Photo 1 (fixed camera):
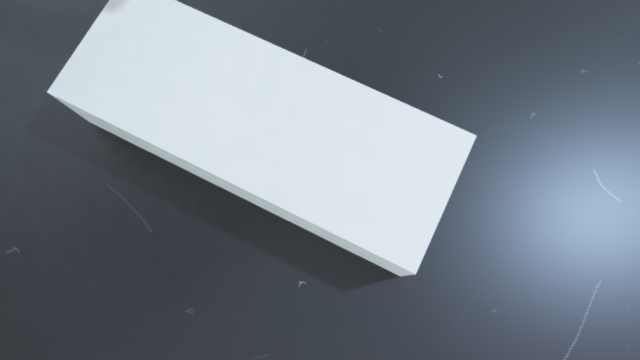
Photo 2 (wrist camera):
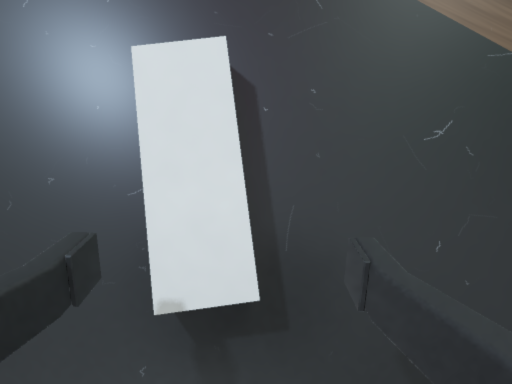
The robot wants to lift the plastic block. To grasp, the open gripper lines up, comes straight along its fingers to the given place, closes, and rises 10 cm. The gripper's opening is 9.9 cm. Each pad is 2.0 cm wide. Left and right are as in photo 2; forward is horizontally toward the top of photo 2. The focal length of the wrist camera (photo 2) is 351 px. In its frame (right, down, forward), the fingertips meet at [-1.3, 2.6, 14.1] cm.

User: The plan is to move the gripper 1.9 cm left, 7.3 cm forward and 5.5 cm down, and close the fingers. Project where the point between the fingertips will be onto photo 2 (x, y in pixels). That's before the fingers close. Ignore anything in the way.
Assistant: [199, 127]

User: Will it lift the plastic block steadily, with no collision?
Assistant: Yes.

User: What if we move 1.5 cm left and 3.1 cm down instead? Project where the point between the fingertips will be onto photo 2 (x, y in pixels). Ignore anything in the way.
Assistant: [198, 255]

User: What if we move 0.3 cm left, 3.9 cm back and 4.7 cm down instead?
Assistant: [223, 331]

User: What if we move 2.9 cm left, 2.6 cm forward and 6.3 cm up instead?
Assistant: [81, 155]
